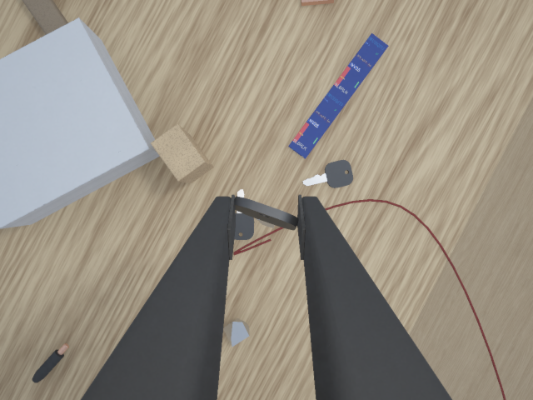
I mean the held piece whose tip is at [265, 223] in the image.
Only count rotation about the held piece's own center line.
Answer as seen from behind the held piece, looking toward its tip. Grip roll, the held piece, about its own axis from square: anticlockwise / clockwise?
Clockwise

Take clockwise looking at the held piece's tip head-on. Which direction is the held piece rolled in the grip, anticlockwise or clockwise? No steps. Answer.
Anticlockwise

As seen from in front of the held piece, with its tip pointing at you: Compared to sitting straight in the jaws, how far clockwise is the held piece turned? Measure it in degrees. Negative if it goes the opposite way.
-20
